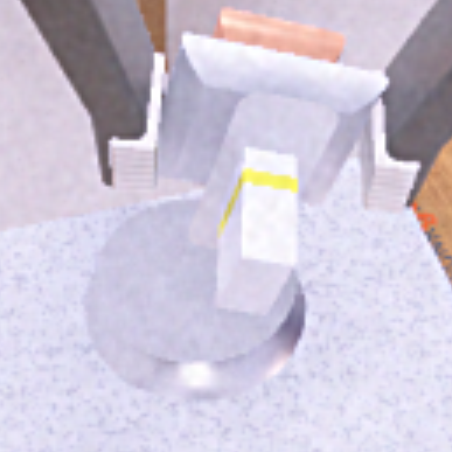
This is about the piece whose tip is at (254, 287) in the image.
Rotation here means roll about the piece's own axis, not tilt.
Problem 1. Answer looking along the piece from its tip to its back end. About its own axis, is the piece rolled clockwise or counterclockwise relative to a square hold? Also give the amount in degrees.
9.5° clockwise
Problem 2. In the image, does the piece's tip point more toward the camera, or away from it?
Toward
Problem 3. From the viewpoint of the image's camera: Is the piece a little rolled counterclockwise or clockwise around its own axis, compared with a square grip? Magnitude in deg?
9.5° clockwise
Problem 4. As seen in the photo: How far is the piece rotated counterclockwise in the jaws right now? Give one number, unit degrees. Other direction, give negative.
-9.5
